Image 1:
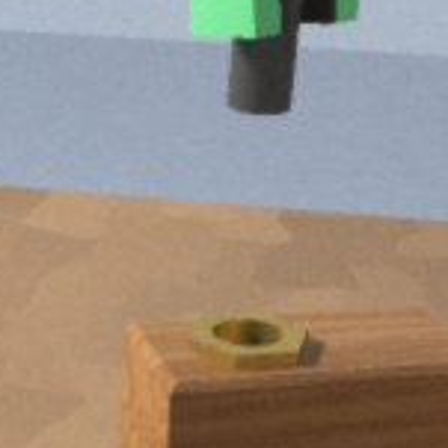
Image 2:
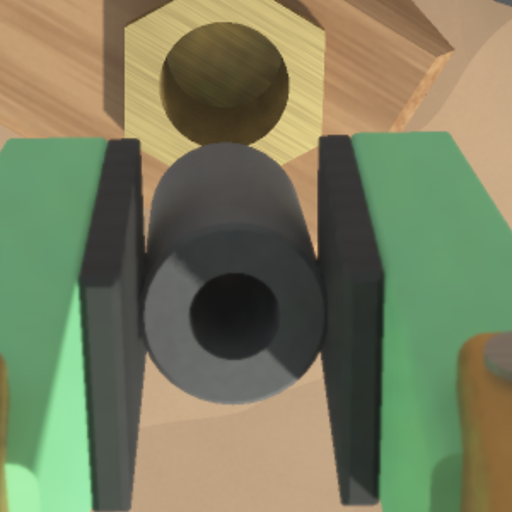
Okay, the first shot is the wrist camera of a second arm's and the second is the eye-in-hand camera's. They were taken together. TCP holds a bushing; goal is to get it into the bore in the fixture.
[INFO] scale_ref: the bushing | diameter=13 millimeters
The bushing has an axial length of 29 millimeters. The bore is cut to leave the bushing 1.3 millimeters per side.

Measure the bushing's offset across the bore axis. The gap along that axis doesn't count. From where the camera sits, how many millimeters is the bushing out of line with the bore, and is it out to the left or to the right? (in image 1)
1.0 mm, to the left

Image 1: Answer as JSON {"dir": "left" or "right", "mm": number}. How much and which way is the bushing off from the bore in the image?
{"dir": "left", "mm": 1.0}

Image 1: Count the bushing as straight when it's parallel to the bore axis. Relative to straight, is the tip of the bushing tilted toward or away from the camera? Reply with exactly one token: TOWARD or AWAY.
AWAY

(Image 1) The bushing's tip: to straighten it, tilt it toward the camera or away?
Toward, by 3°.

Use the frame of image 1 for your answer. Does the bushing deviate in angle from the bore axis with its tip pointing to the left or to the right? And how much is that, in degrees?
Left, 1°

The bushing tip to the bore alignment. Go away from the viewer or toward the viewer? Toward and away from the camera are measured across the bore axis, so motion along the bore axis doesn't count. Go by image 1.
Toward

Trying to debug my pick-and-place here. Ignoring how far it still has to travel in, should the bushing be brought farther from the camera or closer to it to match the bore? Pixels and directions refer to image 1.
Closer
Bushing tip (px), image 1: (258, 106)
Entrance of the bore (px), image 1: (248, 332)
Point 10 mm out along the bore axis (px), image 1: (251, 289)
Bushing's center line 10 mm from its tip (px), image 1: (263, 58)
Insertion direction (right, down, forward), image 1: [-0.02, 0.94, 0.35]
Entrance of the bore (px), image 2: (224, 86)
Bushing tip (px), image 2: (225, 215)
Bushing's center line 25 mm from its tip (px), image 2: (233, 301)
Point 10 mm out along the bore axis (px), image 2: (224, 104)
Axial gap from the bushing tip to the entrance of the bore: 49.6 mm
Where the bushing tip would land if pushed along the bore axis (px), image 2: (224, 97)
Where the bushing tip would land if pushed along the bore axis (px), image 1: (243, 330)
